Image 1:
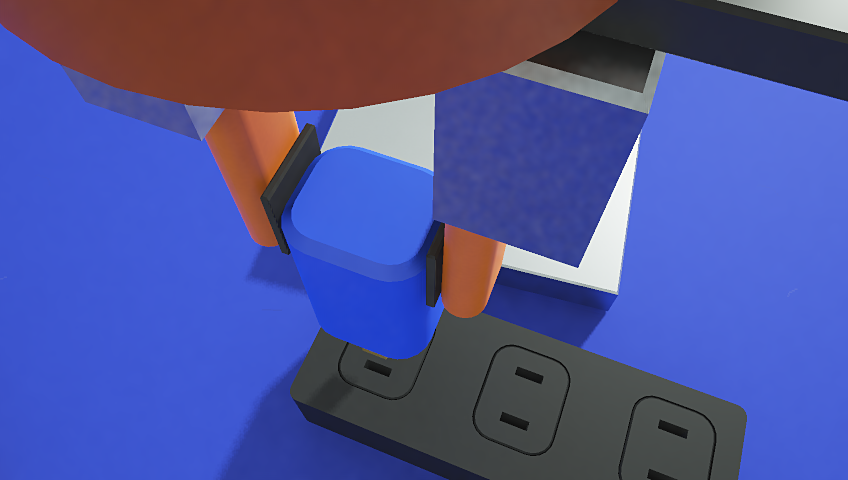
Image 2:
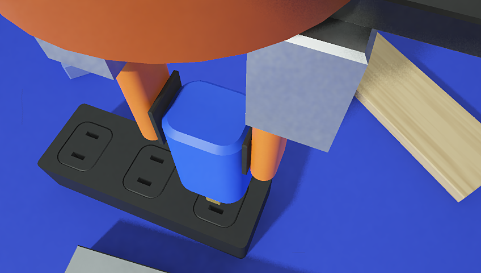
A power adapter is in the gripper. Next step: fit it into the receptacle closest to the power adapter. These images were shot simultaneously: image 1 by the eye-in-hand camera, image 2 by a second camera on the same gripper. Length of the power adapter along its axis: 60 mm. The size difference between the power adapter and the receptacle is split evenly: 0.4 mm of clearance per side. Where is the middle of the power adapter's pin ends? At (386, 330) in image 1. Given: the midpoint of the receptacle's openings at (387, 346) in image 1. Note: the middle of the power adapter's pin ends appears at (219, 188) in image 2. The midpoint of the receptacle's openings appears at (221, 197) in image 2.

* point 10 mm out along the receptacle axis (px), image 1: (385, 332)
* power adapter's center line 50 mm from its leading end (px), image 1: (371, 231)
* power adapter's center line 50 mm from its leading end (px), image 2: (212, 129)
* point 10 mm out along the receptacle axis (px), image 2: (220, 189)
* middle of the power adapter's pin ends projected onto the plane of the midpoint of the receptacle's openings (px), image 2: (220, 197)
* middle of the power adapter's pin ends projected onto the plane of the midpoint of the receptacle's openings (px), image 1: (388, 345)
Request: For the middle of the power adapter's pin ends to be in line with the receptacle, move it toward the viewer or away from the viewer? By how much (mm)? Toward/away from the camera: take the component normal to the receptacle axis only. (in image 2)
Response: 0 mm
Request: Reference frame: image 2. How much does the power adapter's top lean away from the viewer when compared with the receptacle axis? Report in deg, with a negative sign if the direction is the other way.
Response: 1
